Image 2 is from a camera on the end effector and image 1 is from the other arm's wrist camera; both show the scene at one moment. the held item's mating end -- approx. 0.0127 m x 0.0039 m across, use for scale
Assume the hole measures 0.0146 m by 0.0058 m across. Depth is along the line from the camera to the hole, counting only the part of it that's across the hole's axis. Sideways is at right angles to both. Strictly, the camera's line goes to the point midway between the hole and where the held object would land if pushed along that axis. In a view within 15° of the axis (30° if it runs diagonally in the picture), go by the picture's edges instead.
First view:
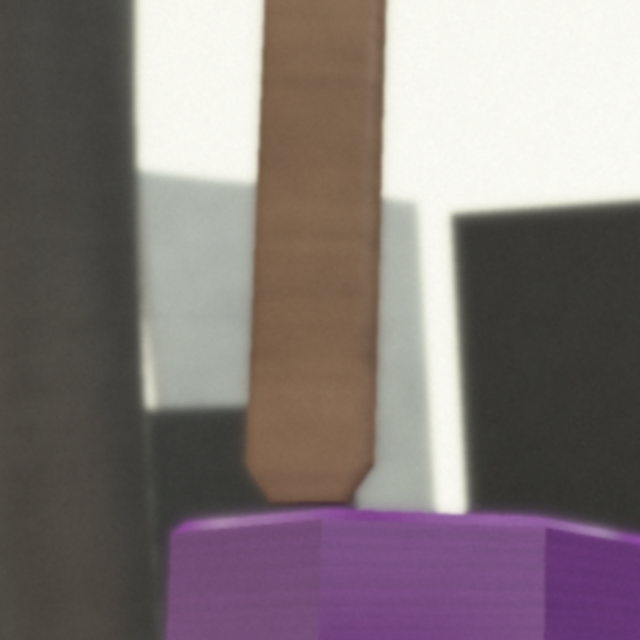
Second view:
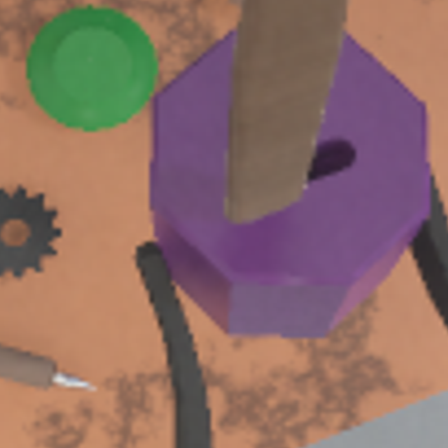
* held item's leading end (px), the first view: [309, 503]
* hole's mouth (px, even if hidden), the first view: [437, 535]
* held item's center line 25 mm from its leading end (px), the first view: [317, 264]
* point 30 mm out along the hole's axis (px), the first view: [443, 261]
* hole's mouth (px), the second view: [312, 162]
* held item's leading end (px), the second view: [262, 208]
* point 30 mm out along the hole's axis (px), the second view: [332, 88]
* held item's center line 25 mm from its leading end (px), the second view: [271, 152]
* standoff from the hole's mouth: 2.8 mm
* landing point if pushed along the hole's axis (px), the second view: [261, 214]
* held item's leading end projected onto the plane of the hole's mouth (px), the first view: [308, 530]
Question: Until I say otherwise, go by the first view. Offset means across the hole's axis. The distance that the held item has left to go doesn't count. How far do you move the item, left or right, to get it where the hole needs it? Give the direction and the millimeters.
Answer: 12.2 mm right
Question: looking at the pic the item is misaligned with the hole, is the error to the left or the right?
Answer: to the left
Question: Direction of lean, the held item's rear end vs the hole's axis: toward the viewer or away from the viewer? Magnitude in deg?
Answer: 0.0°
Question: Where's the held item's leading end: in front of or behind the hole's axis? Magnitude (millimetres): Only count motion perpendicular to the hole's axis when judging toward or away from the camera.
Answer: 0.5 mm in front
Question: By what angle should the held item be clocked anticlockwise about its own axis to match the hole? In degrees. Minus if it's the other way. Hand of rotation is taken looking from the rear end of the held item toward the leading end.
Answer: -0.9
